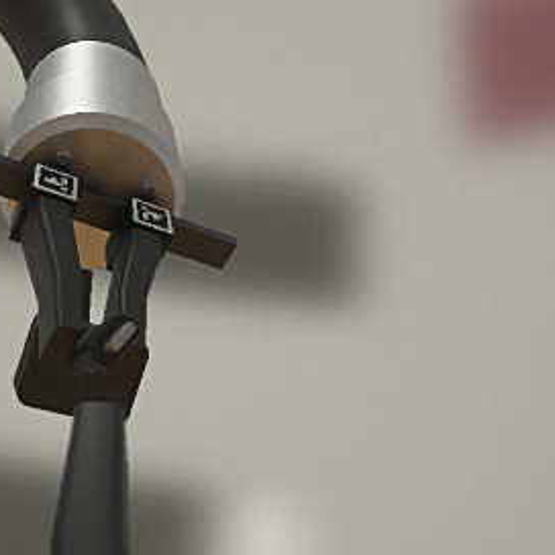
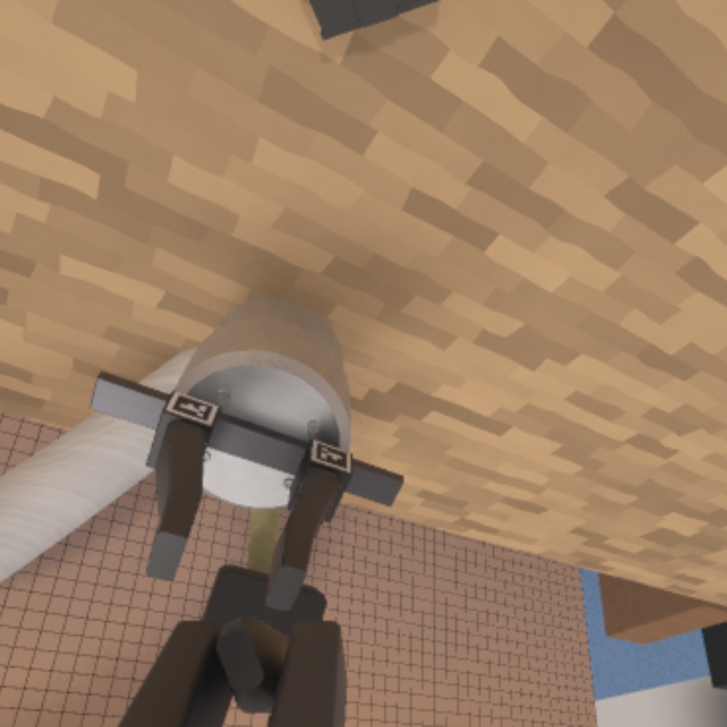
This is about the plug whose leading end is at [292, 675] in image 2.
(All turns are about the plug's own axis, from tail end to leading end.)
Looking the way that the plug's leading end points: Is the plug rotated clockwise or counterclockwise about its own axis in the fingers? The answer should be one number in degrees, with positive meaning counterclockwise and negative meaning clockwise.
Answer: 26.9
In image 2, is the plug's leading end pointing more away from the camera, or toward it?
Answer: away
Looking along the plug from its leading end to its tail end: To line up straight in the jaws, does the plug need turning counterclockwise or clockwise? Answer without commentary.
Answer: counterclockwise
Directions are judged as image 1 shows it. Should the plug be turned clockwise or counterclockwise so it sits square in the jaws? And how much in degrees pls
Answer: counterclockwise, 26.9°
